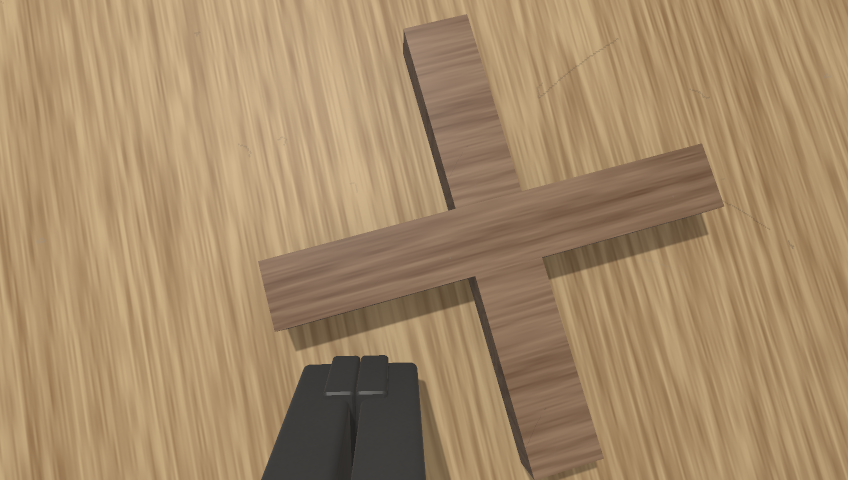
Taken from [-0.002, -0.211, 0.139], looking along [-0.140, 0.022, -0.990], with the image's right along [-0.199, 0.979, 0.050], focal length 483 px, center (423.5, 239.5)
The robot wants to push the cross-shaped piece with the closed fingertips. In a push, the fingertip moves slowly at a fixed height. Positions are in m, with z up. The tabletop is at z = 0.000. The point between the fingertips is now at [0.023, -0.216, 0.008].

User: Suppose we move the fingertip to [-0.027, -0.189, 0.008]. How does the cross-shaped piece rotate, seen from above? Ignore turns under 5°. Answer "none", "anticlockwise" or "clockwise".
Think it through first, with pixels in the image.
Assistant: The push goes from [361, 397] to [497, 233].
In the image, it goes mostly up.
The center of mass is at [493, 236].
The push's line passes through the center of mass.
Pushing up, through the center of mass, slides it with almost no turn.
Answer: none

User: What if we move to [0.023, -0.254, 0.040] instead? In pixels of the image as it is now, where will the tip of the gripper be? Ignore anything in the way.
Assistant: [155, 390]

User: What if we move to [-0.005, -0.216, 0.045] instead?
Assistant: [377, 286]
